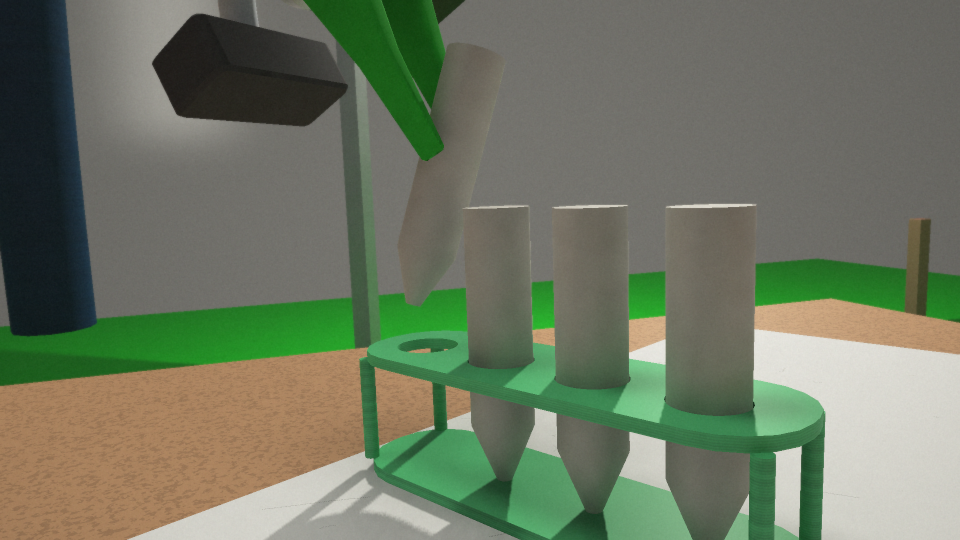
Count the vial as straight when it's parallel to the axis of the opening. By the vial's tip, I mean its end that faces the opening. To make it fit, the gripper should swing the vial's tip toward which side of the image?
Right

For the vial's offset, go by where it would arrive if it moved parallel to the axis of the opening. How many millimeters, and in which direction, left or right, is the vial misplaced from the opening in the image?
4.2 mm, left

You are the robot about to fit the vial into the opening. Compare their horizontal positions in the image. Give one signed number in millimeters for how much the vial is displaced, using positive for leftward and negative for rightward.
+4.2 mm

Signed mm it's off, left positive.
4.2 mm

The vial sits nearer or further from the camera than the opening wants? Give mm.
Nearer, 2.7 mm.

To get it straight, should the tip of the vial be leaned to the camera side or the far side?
Lean it 4° to the far side.

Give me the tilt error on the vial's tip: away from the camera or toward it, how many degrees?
Toward the camera, 4°
